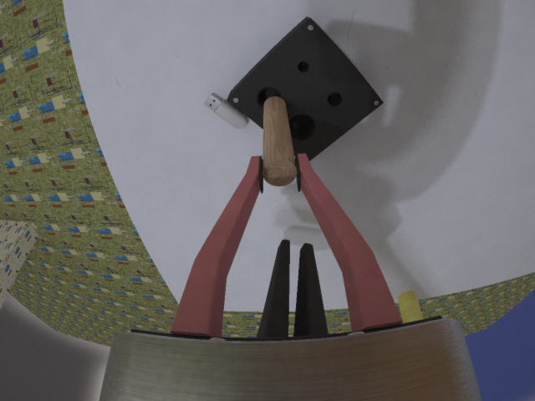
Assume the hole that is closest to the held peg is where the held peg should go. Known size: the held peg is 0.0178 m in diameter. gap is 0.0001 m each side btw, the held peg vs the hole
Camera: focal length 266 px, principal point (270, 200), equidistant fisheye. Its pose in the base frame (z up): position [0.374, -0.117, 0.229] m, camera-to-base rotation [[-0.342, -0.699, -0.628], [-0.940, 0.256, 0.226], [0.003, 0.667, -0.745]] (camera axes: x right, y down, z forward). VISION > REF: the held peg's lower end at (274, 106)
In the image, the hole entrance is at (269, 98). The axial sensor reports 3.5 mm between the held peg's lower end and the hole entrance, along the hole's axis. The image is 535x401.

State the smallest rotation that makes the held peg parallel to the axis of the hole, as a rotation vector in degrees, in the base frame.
[0, 0, 0]
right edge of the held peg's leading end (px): (285, 106)
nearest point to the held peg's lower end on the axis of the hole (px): (269, 100)

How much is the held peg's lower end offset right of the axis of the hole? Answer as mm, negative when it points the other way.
4.2
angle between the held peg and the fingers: 1°

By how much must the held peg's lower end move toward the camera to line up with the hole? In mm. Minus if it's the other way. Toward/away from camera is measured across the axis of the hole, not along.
5.6

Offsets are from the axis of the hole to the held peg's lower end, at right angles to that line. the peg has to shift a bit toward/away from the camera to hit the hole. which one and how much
toward, 5.6 mm
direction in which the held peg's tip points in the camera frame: [-0.01, -0.67, 0.74]
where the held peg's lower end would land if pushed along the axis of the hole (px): (274, 105)
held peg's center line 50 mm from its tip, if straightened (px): (276, 135)

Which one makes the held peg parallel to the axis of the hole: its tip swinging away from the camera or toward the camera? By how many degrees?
0°
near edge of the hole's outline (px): (268, 88)
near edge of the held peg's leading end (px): (274, 96)

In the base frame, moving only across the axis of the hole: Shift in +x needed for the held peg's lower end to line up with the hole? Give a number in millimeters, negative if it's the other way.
6.6
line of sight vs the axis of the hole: 20°
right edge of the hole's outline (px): (280, 98)

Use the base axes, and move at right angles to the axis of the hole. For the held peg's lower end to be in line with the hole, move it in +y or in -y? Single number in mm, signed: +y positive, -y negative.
2.3
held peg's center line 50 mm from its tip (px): (276, 135)

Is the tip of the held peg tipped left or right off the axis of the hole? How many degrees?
left, 1°

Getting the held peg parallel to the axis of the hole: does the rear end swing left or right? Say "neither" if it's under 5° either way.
neither
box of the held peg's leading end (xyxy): [263, 96, 285, 116]
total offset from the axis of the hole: 7.0 mm
